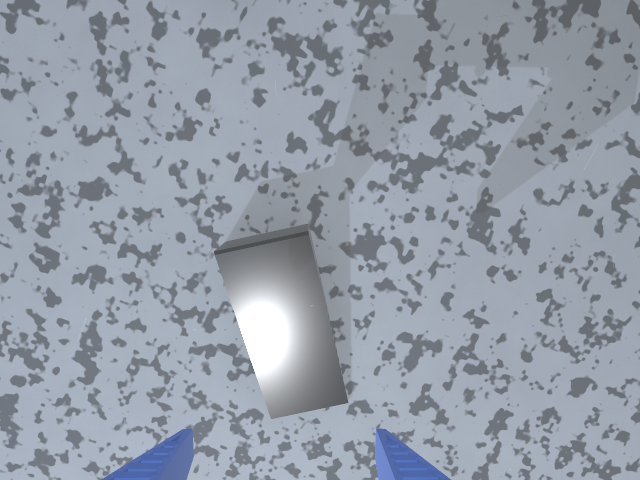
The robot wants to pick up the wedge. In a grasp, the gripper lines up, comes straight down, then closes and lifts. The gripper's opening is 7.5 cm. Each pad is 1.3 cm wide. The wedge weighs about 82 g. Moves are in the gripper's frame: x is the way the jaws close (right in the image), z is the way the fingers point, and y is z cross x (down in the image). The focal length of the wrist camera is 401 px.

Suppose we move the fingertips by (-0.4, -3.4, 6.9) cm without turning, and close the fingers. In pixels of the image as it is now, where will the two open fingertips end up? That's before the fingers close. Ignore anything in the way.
(218, 307) and (351, 308)

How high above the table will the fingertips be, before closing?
1.2 cm

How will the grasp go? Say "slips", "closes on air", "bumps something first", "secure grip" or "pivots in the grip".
secure grip

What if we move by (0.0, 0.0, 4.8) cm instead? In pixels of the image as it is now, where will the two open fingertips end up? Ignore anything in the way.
(219, 381) and (361, 382)

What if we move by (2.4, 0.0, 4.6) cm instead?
(264, 384) and (406, 384)

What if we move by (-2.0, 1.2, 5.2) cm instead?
(184, 399) and (322, 399)
